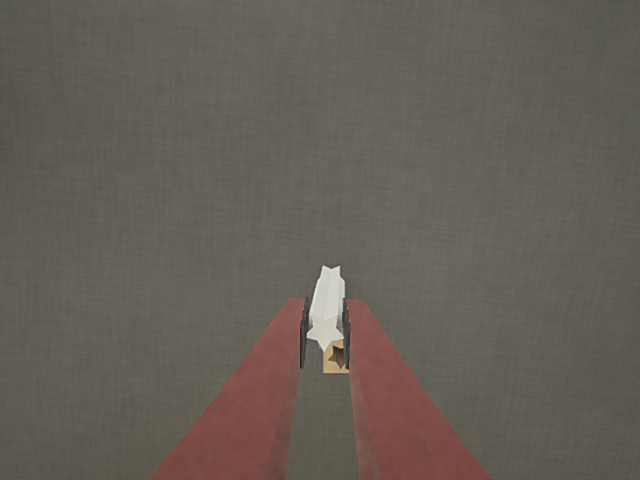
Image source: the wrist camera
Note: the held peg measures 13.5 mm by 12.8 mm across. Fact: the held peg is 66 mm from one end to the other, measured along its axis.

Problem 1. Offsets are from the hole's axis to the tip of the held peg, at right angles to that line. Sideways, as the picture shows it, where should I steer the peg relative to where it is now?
Further right
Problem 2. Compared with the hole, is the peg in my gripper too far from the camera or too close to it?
It's too close to the camera.
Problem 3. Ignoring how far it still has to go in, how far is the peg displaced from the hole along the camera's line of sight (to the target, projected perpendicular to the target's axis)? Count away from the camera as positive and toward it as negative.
-45 mm
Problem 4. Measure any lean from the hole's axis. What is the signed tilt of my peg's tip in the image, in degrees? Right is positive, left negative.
2°
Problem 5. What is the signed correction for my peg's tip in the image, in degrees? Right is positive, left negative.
-2°
